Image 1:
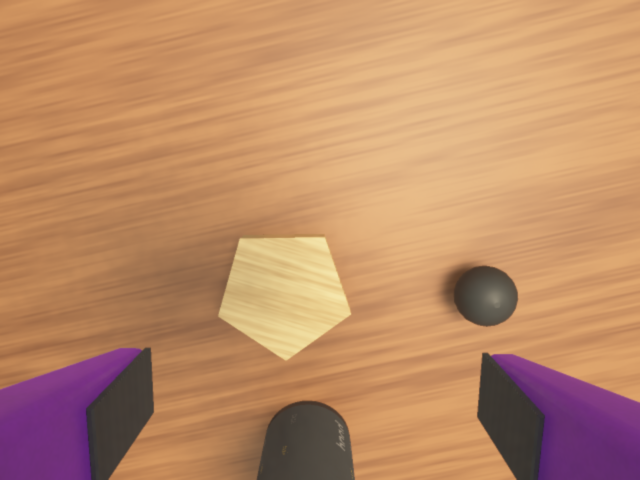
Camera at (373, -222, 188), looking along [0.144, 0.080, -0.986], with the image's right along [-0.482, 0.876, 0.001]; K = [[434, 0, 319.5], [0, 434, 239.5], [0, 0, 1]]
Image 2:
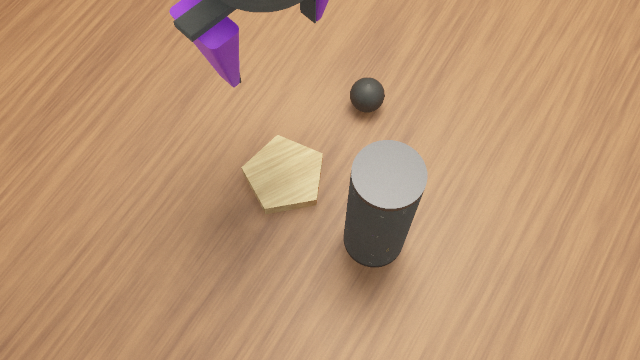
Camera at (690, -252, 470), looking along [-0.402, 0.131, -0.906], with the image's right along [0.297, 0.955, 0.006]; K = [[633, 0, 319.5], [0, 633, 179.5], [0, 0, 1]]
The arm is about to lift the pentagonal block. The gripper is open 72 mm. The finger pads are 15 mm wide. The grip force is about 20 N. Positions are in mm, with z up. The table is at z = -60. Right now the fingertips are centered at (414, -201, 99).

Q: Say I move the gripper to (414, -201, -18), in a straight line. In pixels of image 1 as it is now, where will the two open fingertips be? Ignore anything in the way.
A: (243, 264) and (392, 266)

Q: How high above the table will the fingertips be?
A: 42 mm

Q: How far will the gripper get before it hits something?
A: All the way
